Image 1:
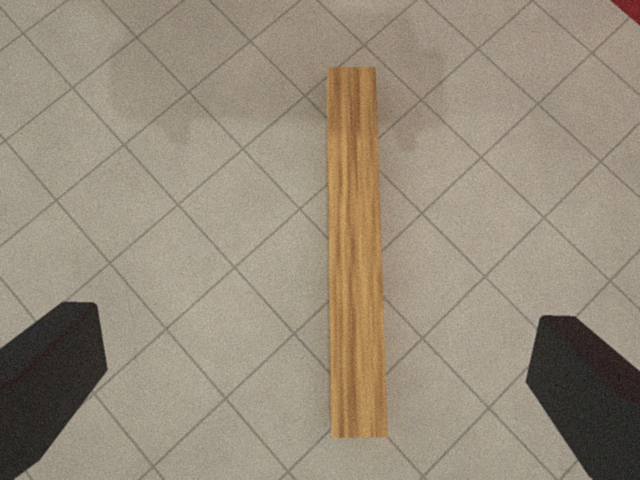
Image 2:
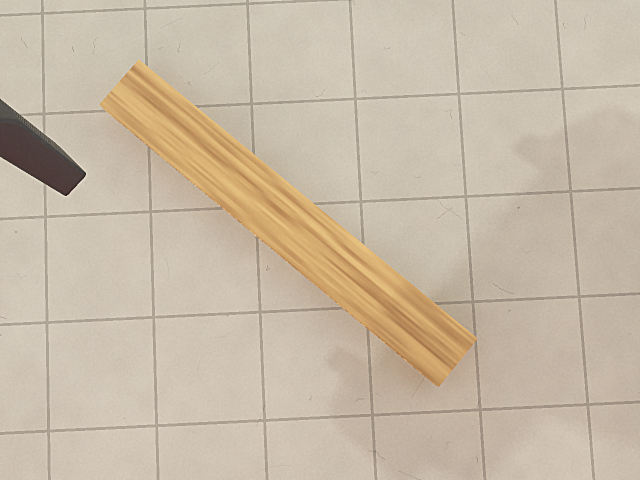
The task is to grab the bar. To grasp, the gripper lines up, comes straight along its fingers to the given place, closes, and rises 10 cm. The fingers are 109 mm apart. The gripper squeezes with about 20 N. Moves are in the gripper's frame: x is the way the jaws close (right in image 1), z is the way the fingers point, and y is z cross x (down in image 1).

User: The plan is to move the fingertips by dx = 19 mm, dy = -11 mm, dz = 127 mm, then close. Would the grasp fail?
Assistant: Yes.

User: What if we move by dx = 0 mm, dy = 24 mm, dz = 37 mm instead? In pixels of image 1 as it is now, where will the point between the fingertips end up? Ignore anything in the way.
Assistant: [317, 344]

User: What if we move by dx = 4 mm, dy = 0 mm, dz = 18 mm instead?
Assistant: [331, 311]

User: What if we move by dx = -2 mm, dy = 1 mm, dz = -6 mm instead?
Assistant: [306, 362]

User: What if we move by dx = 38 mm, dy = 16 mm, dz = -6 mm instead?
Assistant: [466, 415]
